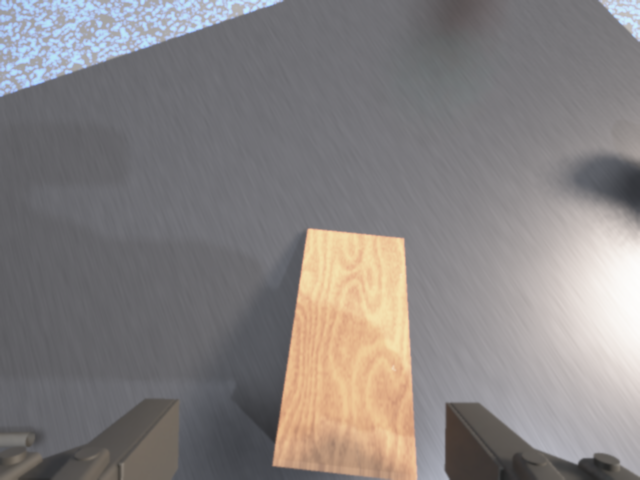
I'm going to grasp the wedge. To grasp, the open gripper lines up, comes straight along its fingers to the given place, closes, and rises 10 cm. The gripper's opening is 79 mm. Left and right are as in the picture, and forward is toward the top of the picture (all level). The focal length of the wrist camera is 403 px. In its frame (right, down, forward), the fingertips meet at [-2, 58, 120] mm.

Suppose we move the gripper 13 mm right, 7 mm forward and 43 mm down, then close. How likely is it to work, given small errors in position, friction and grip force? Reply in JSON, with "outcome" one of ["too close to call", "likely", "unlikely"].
{"outcome": "likely"}

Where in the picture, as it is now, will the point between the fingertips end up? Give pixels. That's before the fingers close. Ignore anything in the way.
[345, 405]

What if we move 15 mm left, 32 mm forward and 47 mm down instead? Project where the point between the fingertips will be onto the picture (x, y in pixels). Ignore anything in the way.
[277, 341]

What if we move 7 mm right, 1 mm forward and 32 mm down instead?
[332, 423]

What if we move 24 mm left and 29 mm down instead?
[247, 426]

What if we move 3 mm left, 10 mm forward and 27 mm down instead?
[304, 398]

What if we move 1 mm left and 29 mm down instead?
[309, 426]

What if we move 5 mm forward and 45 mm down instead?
[312, 411]

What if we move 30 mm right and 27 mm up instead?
[440, 446]
